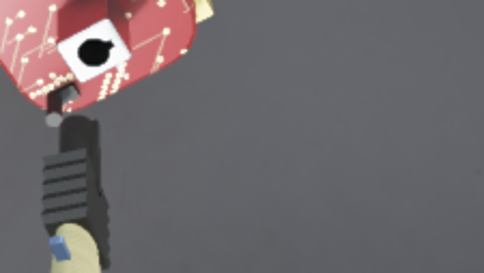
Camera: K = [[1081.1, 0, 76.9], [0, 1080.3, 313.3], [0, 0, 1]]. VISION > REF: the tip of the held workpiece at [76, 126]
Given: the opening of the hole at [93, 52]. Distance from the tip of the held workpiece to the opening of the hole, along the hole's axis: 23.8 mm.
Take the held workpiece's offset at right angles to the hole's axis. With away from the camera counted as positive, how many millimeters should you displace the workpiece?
0.7 mm

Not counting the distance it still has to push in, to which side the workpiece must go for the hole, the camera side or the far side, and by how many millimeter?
To the far side, 0.7 mm.

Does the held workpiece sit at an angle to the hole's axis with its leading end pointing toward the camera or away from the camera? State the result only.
toward

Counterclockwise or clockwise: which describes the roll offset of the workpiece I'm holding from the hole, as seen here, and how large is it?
Clockwise, 15°.

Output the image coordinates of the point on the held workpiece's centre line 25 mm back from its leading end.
[76, 249]

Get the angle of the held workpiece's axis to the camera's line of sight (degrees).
45°

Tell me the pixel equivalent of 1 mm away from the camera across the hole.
5.0

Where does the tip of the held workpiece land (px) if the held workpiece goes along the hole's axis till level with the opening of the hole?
[76, 49]
